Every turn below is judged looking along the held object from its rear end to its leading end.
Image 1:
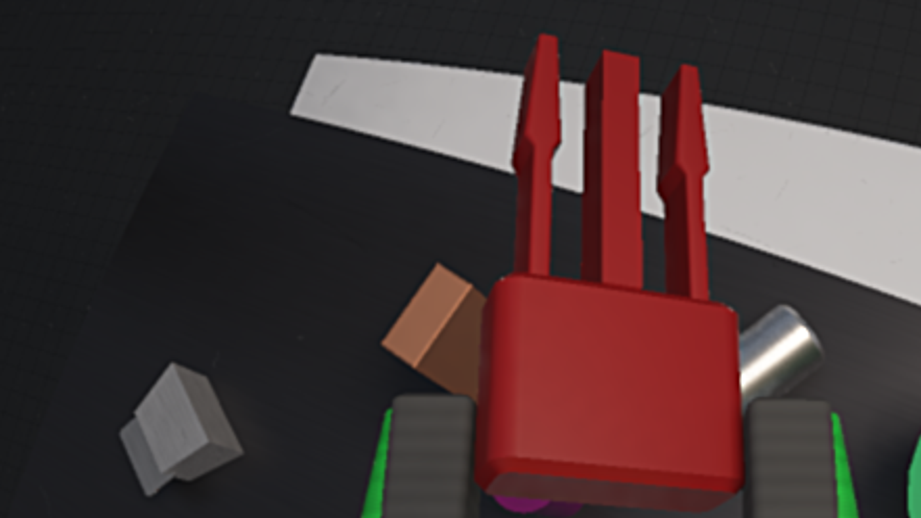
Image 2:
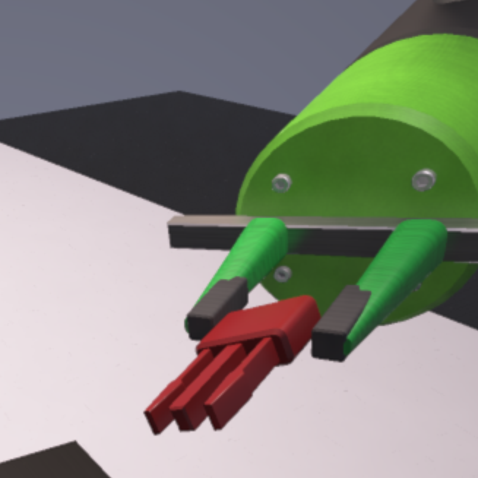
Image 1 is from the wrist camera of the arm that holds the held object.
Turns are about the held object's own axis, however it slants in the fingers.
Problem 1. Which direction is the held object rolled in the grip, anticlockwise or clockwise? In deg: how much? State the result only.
19.7° clockwise
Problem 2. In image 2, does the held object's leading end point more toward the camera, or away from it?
Toward
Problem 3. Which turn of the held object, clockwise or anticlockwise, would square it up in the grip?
Anticlockwise
